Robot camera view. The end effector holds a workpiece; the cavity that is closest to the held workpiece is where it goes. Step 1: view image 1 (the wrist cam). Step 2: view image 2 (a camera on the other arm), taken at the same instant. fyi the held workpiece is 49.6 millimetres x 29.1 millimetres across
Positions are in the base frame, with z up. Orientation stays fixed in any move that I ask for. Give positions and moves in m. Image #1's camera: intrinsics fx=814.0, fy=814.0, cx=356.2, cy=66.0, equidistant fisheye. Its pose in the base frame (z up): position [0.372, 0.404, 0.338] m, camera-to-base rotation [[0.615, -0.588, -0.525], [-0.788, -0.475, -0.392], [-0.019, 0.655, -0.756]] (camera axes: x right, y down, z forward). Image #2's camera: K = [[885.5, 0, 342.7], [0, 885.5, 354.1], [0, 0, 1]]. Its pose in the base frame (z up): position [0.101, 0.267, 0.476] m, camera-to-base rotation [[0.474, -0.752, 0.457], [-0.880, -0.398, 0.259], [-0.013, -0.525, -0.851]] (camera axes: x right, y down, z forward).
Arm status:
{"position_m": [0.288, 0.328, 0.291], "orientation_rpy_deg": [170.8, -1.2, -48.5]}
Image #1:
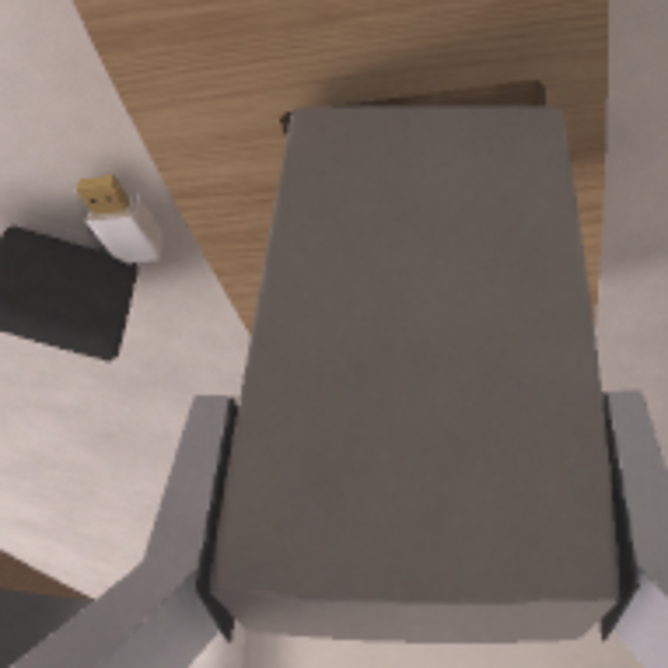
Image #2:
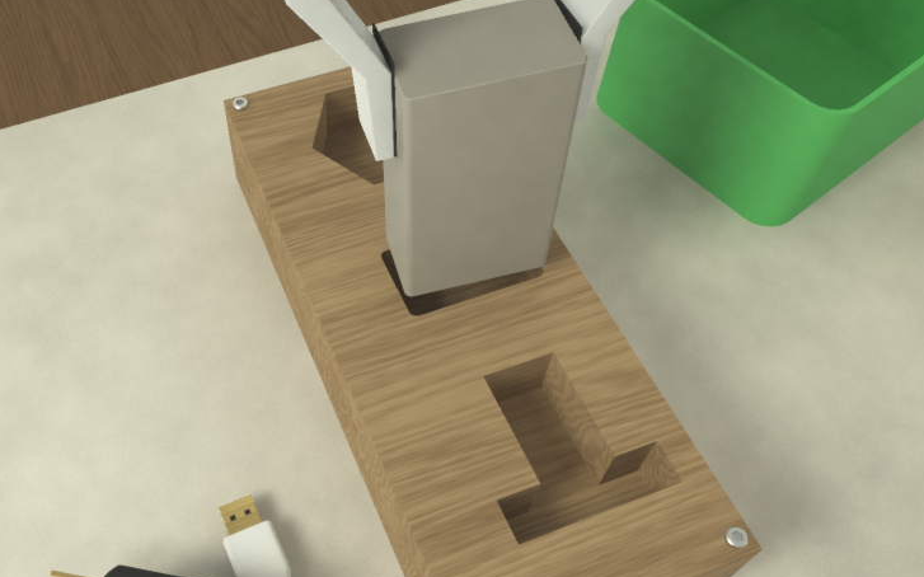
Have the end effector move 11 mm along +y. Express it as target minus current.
[0.000, 0.011, 0.000]
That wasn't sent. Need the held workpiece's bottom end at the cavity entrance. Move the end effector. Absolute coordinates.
[0.286, 0.327, 0.286]
